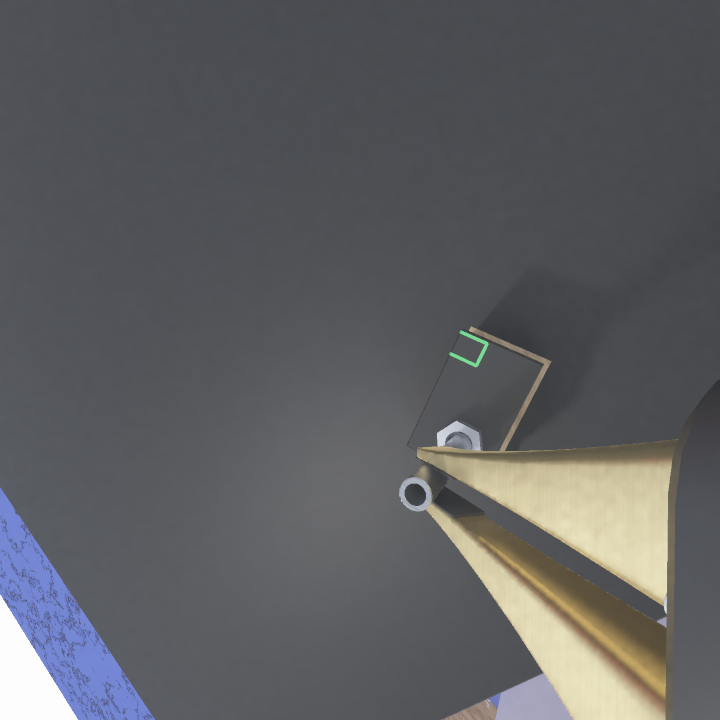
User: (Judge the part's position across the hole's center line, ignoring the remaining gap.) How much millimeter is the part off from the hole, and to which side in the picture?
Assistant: 1 mm to the right
